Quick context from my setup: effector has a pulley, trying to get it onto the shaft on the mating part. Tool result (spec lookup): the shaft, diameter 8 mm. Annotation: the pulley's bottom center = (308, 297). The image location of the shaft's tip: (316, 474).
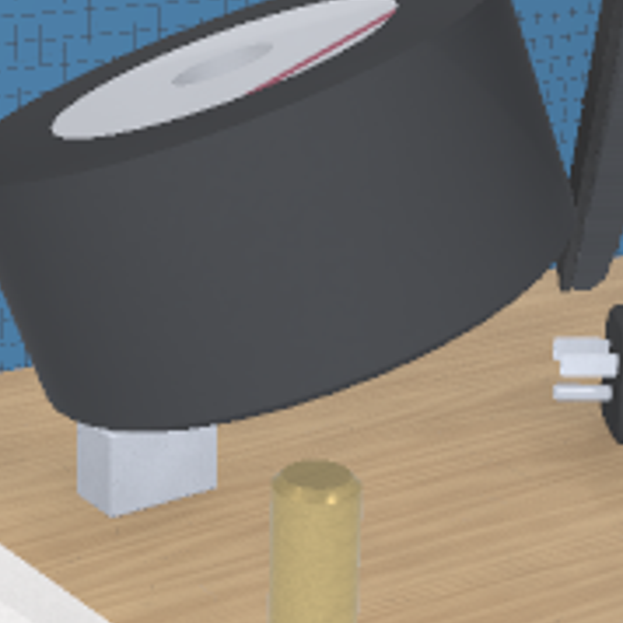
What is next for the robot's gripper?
Swing the pulley's top 20° right, pivoting on its bottom. Move the pulley 1 mm right and 3 mm away from the camera. Then push it straight on.
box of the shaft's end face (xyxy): [281, 459, 351, 489]
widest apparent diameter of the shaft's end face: 70 px
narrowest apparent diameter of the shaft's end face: 29 px
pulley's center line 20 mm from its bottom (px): (225, 71)
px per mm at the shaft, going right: 11.6
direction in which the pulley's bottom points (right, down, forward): [0.34, 0.89, 0.29]
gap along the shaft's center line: 17 mm
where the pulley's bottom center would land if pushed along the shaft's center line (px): (303, 489)
